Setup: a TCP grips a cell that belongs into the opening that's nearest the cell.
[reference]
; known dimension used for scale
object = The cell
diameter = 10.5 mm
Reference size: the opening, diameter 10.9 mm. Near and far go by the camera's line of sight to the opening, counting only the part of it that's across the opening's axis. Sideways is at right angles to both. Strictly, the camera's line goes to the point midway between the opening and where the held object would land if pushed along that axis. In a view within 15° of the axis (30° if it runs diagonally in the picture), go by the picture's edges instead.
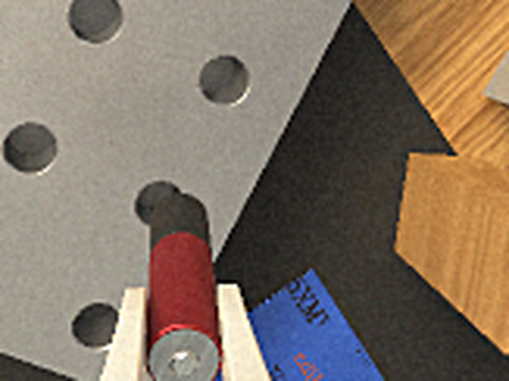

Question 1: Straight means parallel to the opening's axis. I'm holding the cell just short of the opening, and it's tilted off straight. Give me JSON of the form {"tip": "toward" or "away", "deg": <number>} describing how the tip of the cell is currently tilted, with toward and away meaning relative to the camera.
{"tip": "toward", "deg": 2}
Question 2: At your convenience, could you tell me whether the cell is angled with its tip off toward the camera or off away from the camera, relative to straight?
Toward
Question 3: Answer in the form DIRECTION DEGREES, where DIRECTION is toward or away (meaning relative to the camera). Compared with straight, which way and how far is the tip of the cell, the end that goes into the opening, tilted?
toward 2
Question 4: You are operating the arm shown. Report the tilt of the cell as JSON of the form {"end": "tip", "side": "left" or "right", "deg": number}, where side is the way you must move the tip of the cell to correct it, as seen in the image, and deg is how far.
{"end": "tip", "side": "left", "deg": 10}
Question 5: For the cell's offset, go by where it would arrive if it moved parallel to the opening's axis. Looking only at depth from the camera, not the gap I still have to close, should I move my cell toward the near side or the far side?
Toward the far side.
